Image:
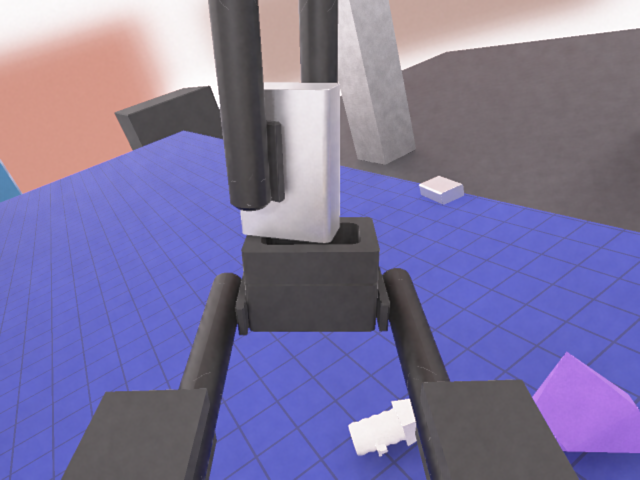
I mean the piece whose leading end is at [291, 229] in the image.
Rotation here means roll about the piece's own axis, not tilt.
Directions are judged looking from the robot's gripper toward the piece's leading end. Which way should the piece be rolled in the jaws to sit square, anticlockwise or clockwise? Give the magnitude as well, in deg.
clockwise, 17°

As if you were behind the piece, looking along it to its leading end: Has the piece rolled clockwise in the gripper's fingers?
no

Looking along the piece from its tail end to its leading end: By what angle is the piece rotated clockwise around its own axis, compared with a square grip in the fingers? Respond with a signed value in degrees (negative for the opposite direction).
-17

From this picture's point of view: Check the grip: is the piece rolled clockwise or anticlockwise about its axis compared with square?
anticlockwise

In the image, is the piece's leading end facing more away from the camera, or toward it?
away
